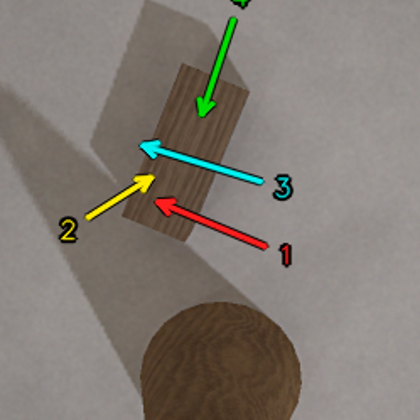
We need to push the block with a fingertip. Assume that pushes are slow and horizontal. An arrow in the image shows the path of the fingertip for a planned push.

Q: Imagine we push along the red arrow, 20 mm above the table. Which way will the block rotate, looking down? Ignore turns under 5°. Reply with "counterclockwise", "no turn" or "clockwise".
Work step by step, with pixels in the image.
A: The push goes from (264, 246) to (158, 202).
In the image, it goes mostly left.
The center of mass is at (188, 151).
The push's line passes below the center of mass.
Pushing left, below the center of mass, turns it clockwise.
Answer: clockwise
